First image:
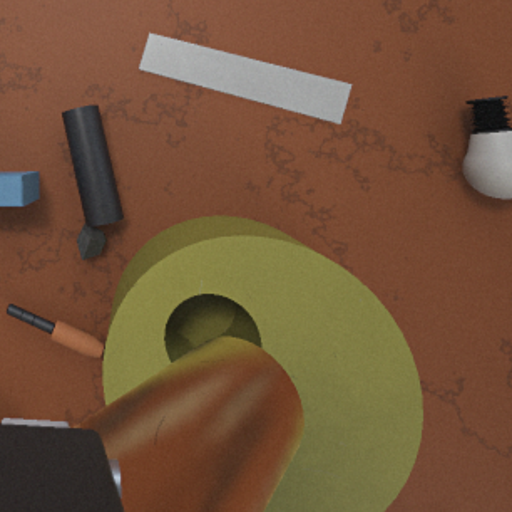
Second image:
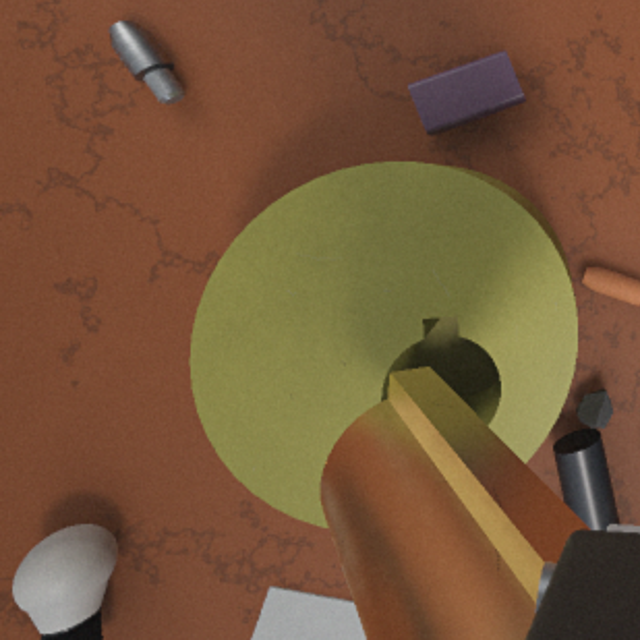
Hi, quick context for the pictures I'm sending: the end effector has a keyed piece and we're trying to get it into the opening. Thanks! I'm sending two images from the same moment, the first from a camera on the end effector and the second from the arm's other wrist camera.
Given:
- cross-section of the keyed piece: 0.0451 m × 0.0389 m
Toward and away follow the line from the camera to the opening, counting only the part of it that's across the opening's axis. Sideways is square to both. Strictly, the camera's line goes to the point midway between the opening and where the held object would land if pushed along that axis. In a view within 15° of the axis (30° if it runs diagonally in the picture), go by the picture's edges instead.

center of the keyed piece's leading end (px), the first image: (239, 399)
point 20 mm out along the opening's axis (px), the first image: (219, 361)
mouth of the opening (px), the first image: (212, 341)
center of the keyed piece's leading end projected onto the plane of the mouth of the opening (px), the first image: (215, 339)
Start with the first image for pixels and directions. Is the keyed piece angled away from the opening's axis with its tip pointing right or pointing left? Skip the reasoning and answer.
right
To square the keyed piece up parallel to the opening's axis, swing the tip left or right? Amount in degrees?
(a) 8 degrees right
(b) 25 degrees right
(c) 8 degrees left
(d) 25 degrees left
d
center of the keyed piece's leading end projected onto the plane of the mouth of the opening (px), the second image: (438, 396)
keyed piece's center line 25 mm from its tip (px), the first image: (211, 429)
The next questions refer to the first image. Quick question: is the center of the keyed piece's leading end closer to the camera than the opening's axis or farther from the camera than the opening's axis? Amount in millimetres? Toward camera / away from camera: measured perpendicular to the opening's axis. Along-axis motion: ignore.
0.6 mm closer
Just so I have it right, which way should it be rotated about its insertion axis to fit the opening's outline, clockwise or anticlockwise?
Anticlockwise
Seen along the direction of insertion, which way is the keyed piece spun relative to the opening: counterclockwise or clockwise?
It's spun clockwise.
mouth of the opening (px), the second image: (442, 393)
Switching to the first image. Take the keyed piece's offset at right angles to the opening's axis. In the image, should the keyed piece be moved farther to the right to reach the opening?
No
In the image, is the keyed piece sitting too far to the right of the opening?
Yes
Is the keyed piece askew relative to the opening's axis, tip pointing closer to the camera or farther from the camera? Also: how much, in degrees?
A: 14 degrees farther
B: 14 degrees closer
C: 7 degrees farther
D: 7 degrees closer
A
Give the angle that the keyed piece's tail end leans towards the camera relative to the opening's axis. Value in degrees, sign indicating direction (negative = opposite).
+14
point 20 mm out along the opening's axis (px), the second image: (430, 415)
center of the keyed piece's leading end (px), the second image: (401, 465)
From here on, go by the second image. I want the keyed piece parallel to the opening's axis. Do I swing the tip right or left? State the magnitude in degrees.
27 degrees right
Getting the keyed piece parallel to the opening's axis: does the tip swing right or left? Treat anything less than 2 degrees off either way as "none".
right
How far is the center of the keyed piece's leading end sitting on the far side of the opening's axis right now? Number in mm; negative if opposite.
+1.6
